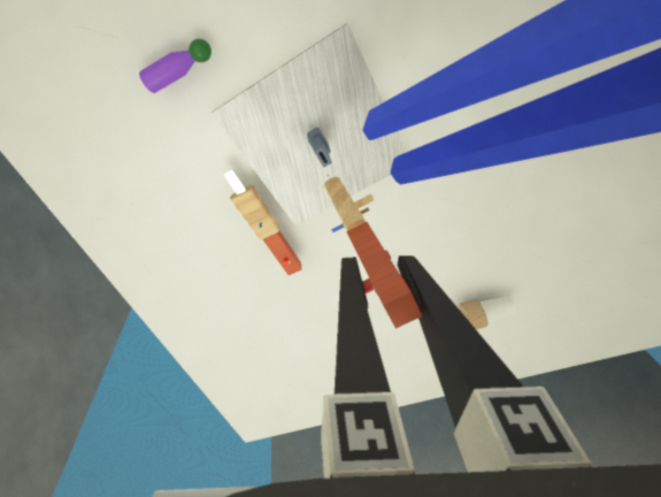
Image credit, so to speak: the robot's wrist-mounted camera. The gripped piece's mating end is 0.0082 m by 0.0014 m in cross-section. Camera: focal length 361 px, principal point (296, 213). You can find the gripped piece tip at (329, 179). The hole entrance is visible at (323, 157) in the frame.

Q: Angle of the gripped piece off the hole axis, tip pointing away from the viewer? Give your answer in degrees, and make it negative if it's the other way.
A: 1
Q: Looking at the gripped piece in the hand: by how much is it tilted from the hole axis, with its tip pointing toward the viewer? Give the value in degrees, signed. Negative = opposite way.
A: -1
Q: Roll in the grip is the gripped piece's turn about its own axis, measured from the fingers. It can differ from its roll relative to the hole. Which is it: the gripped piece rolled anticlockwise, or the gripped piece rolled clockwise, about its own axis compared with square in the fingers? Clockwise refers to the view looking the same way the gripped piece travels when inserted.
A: anticlockwise
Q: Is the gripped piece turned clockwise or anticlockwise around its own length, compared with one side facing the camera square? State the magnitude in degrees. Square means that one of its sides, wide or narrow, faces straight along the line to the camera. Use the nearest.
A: clockwise, 2°
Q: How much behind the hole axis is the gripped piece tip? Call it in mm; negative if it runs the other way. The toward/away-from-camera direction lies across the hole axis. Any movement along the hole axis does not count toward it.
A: 0
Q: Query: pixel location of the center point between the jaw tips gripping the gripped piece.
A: (376, 260)
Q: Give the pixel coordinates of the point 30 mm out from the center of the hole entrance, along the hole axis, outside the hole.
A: (329, 179)
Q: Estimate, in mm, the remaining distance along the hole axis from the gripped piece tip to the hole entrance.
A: 30 mm
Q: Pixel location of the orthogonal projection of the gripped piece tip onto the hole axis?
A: (329, 178)
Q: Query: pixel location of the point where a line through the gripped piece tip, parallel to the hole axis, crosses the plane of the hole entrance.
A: (323, 157)
